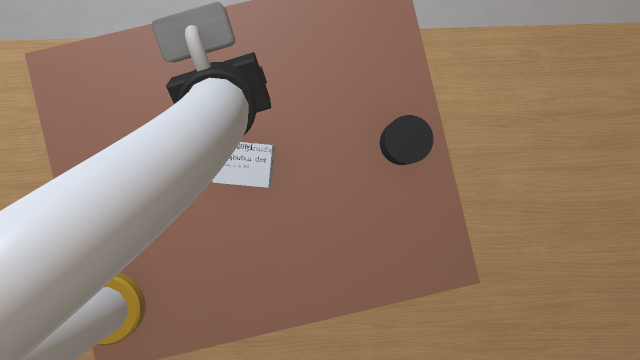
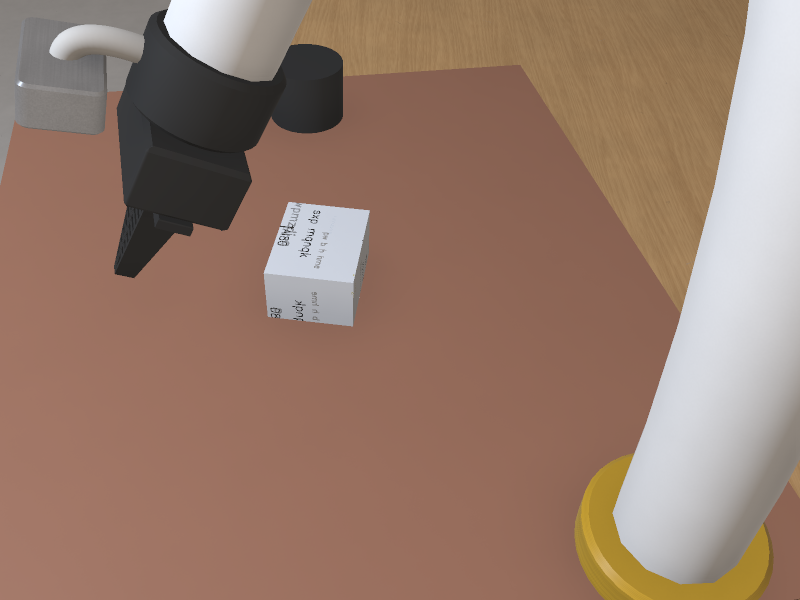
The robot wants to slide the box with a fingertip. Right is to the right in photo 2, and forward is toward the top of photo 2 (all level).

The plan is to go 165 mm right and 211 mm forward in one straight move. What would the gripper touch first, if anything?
Nothing
